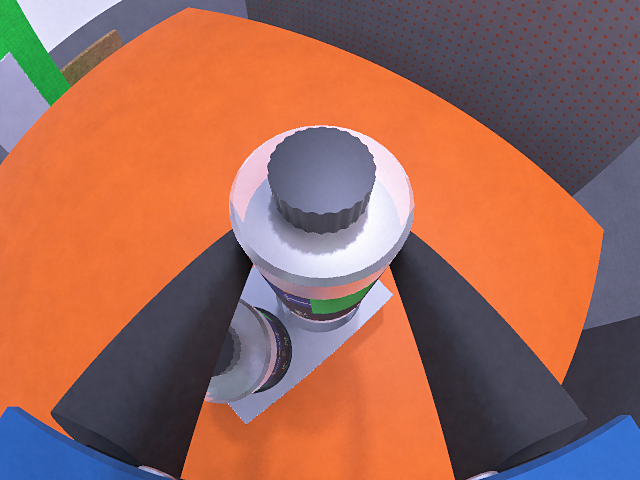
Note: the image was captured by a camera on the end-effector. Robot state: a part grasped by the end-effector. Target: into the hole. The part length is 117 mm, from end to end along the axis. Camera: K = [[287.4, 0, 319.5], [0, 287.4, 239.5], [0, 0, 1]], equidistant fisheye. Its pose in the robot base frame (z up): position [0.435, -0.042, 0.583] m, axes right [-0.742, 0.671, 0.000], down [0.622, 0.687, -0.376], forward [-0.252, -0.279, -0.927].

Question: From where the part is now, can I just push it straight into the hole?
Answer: Yes. It's lined up and straight, so push it straight in.
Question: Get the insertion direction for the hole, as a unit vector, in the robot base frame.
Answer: [0.00, 0.00, -1.00]
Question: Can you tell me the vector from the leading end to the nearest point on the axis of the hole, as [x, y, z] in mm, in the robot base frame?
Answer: [1.0, -1.1, 0.0]
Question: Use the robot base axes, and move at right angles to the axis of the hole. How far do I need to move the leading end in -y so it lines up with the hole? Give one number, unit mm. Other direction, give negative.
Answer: 1
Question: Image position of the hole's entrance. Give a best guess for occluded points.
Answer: [319, 288]
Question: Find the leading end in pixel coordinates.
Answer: [321, 278]
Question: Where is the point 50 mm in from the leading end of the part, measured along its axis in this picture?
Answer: [321, 252]
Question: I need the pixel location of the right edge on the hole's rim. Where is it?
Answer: [362, 288]
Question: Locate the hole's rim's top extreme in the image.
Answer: [319, 247]
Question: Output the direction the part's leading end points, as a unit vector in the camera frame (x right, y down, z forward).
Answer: [0.00, 0.37, 0.93]
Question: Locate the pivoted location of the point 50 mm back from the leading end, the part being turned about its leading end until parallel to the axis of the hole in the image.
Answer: [321, 251]
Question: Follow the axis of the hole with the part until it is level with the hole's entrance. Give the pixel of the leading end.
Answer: [321, 288]
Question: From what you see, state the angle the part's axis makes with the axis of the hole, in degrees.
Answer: 0°
